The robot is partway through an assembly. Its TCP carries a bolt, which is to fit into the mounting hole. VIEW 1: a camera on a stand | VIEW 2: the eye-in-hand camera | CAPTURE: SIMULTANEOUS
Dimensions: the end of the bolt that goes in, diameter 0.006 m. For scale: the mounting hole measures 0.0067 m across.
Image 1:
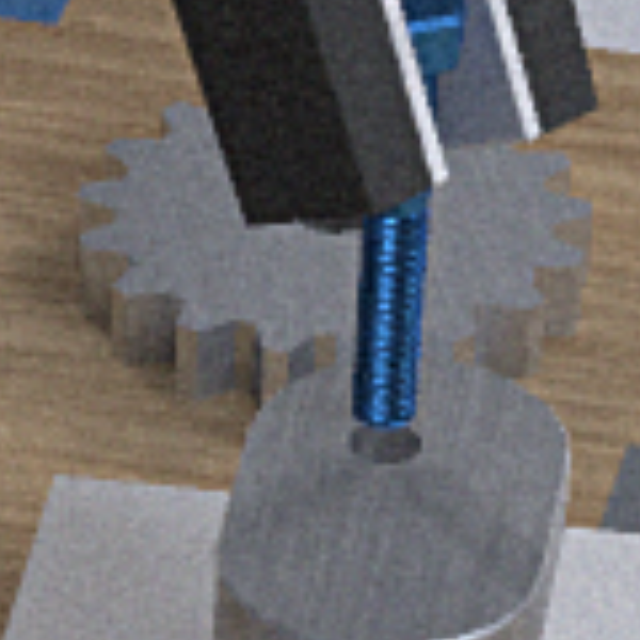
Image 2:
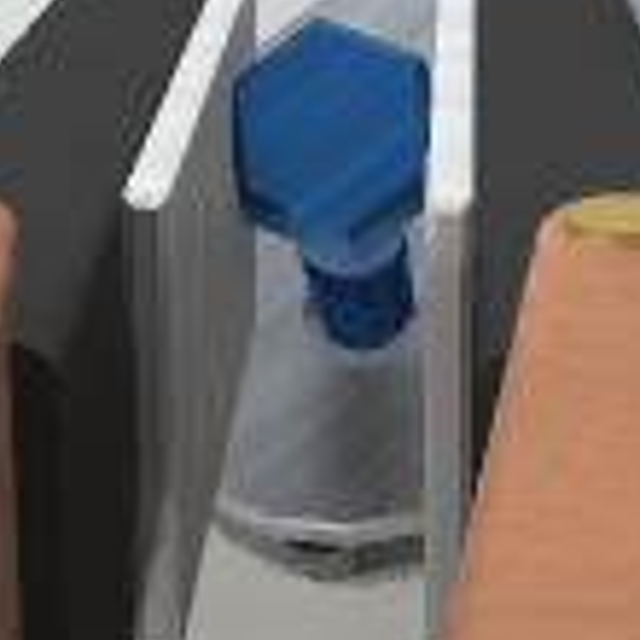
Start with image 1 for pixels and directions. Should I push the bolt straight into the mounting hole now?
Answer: Yes. It's lined up and straight, so slide it straight in.
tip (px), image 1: (383, 412)
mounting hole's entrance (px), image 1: (384, 442)
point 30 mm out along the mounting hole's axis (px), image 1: (401, 148)
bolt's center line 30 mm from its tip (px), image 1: (402, 115)
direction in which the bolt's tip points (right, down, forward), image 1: [0.02, 0.70, 0.71]
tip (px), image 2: (363, 302)
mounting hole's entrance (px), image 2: (360, 311)
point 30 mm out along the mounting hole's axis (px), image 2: (344, 198)
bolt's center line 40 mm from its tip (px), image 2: (334, 134)
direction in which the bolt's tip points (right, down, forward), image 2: [-0.07, 0.31, 0.95]
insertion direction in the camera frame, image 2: [-0.07, 0.31, 0.95]
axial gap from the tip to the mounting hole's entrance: 3.2 mm
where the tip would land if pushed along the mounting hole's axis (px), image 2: (364, 313)
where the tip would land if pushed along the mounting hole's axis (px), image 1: (381, 443)

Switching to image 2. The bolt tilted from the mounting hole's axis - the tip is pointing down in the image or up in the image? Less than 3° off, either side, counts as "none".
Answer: none
